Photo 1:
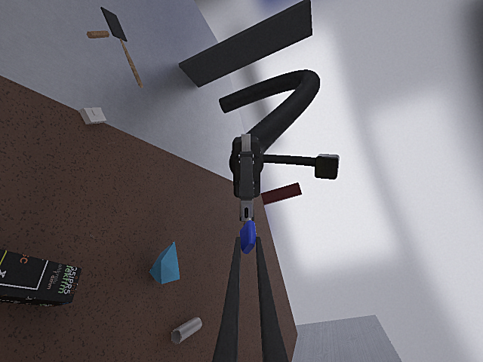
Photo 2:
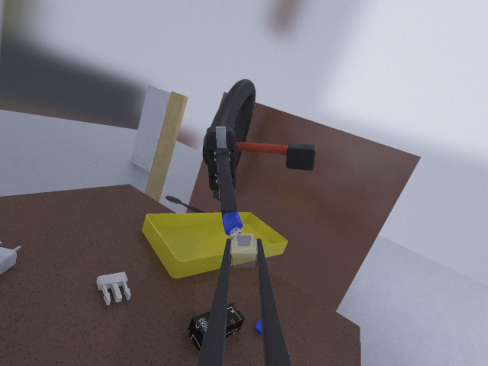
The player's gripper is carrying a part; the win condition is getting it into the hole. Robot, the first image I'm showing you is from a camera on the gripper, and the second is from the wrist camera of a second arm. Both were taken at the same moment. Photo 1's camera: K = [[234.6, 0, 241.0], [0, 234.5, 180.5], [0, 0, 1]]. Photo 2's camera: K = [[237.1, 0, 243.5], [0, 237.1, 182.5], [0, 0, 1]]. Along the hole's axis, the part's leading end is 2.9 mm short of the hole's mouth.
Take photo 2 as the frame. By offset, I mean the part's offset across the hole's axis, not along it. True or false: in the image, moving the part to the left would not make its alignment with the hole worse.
False
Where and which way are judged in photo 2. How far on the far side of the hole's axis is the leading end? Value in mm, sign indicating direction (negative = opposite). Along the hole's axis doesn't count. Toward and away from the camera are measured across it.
0.0
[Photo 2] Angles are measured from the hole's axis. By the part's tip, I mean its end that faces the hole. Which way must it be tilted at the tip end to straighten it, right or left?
left
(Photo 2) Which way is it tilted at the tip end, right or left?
right
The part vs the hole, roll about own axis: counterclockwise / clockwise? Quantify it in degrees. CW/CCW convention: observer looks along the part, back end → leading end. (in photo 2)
32° clockwise
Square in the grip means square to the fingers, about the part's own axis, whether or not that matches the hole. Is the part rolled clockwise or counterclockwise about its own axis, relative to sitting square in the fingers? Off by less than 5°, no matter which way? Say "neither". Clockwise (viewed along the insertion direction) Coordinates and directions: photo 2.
clockwise
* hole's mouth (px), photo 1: [246, 212]
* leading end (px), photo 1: [246, 221]
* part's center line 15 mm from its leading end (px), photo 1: [247, 234]
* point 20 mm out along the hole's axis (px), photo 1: [246, 224]
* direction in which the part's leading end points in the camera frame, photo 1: [-0.02, -0.50, 0.87]
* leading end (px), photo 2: [236, 235]
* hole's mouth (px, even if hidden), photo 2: [244, 238]
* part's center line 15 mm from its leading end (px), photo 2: [232, 223]
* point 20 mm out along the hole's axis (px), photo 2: [244, 222]
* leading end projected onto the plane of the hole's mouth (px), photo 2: [235, 237]
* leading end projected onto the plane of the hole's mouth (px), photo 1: [246, 219]
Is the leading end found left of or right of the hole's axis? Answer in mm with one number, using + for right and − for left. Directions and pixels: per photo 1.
0.2
